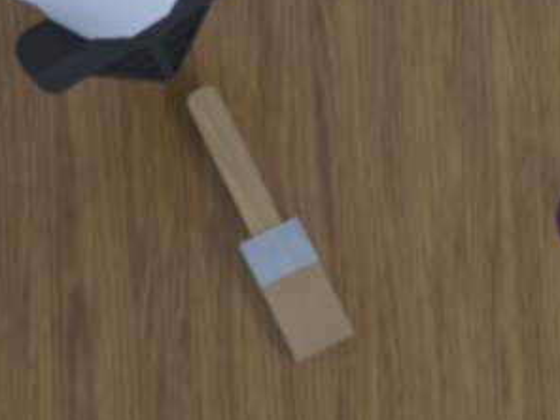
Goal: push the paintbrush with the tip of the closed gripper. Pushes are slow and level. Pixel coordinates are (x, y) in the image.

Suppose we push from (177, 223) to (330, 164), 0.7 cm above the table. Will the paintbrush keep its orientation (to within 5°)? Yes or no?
No
